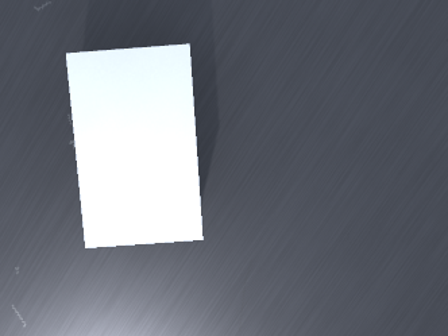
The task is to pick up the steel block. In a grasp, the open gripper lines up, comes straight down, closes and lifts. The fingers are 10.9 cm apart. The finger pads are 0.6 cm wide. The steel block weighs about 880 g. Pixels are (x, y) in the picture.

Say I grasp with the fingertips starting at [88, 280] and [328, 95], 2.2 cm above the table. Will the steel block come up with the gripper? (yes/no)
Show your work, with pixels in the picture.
Way in: clear.
The fingers overlap it by 2.2 cm from their tips.
They meet a corner or a slope.
That's too steep for friction to hold.
Answer: no
